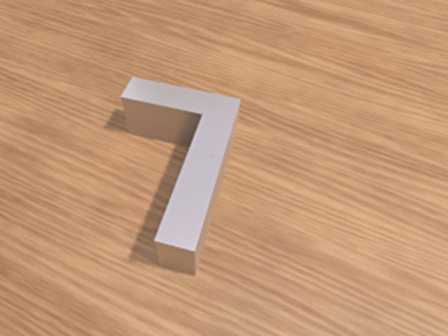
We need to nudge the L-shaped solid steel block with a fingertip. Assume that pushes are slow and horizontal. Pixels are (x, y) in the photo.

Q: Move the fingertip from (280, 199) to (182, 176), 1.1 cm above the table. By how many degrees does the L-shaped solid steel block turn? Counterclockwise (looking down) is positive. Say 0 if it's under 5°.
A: -21
